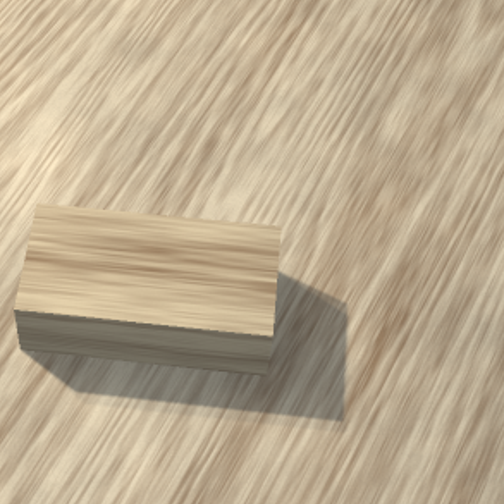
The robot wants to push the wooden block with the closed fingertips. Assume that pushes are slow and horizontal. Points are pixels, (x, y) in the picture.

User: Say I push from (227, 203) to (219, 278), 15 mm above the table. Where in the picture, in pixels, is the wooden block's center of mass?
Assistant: (150, 288)

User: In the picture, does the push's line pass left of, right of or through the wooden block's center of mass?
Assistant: Right of it

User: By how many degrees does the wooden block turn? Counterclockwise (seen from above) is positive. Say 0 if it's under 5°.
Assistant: -30
